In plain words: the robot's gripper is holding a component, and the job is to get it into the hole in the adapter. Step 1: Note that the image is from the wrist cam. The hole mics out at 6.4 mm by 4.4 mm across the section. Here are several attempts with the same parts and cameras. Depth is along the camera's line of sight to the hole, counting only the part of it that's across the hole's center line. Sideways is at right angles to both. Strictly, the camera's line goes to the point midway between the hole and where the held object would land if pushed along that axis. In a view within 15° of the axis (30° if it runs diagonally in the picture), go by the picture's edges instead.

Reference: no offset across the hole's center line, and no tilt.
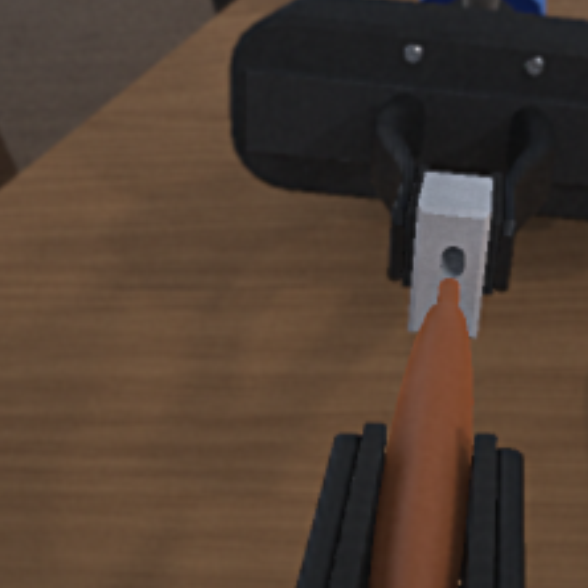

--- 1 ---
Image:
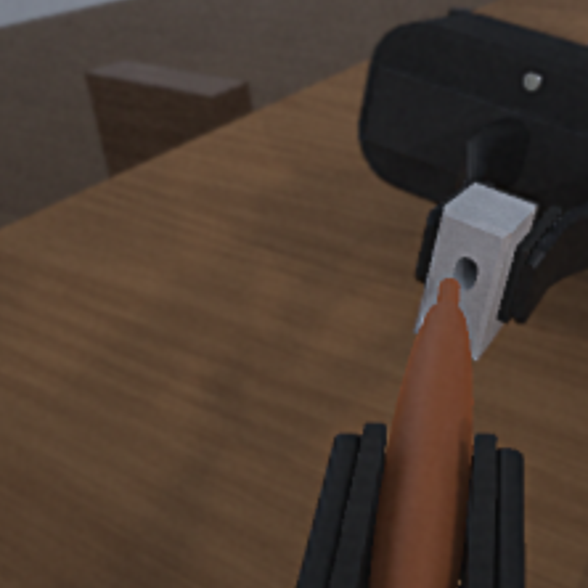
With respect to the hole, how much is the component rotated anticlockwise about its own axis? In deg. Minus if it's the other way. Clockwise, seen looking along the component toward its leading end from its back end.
+7.1
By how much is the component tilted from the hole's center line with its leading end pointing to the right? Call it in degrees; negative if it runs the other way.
-19.0
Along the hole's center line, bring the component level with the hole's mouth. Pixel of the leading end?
(466, 274)

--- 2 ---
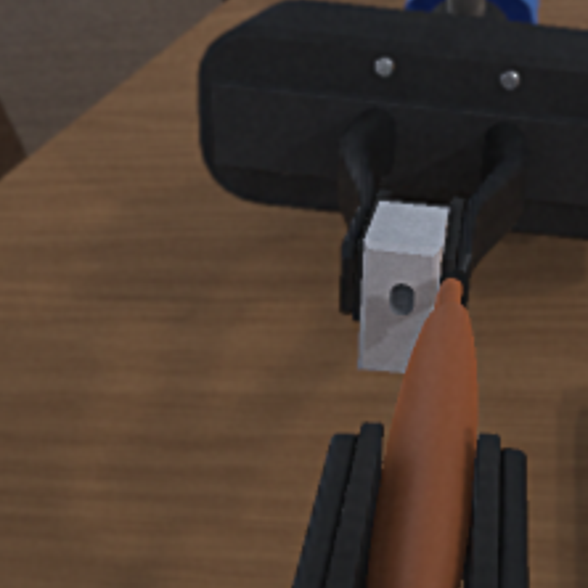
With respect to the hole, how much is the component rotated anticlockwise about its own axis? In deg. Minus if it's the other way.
-17.5
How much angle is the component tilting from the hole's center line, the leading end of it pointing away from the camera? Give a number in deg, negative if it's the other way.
+1.1
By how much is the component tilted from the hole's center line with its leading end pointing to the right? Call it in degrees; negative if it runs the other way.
-0.8
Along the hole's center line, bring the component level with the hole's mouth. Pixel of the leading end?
(450, 284)
